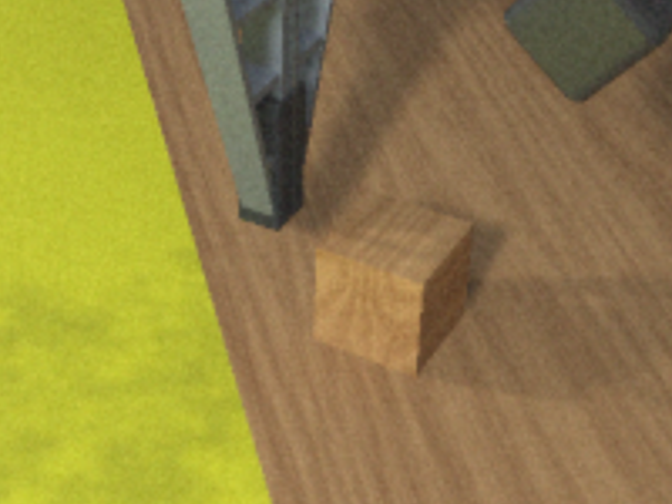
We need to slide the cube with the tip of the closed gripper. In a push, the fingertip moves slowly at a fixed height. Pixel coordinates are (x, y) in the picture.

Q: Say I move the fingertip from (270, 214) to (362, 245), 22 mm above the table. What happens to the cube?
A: It slides along with almost no turn.
